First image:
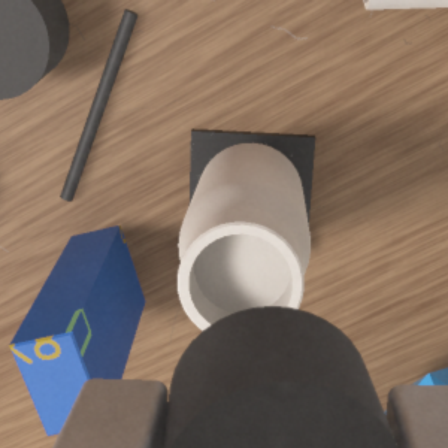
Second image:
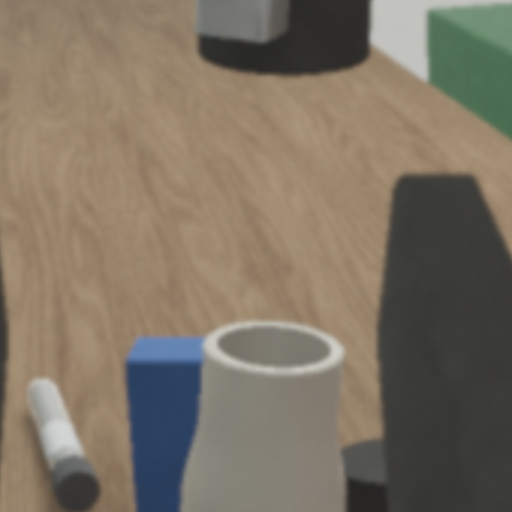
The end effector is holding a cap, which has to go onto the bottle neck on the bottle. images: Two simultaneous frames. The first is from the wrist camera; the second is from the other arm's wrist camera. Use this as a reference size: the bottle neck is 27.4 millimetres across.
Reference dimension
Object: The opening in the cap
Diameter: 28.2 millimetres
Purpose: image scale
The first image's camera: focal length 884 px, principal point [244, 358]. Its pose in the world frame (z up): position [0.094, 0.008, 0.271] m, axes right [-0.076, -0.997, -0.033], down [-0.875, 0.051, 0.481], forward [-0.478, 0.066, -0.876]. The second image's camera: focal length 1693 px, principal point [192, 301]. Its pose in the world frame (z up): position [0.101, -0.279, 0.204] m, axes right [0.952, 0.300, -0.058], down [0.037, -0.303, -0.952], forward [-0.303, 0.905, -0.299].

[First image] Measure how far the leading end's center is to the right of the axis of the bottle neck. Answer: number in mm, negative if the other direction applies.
6.4
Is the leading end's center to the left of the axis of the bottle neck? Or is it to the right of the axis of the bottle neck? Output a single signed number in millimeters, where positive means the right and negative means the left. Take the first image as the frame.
6.4
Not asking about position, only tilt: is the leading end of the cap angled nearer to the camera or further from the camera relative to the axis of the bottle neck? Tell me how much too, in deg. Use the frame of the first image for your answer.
nearer, 1°
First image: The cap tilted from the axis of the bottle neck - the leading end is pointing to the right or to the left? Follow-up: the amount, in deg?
left, 4°
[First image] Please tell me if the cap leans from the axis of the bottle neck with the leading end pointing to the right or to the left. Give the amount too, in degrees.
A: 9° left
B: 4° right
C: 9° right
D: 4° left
D
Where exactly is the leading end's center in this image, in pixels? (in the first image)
[270, 400]
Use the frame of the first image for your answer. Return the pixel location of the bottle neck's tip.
[240, 285]
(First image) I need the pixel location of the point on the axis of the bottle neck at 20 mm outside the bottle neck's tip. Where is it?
[237, 315]
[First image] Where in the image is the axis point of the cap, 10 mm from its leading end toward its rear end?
[274, 431]
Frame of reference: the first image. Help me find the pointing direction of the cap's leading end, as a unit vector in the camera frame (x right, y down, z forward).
[-0.03, -0.40, 0.92]
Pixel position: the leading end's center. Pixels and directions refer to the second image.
[283, 53]
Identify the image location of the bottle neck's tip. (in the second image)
[274, 346]
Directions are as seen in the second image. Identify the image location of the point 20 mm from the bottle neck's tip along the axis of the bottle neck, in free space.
[280, 248]
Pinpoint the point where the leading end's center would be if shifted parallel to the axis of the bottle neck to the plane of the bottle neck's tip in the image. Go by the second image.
[262, 357]
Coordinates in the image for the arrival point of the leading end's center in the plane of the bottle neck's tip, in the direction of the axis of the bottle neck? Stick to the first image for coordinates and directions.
[270, 285]
